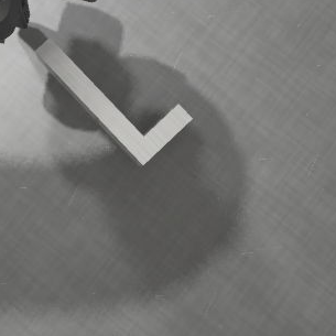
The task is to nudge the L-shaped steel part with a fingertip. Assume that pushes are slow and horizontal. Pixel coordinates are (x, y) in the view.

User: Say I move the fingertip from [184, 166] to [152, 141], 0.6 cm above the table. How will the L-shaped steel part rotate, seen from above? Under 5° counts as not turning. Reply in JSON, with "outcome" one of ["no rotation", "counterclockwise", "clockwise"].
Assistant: {"outcome": "no rotation"}
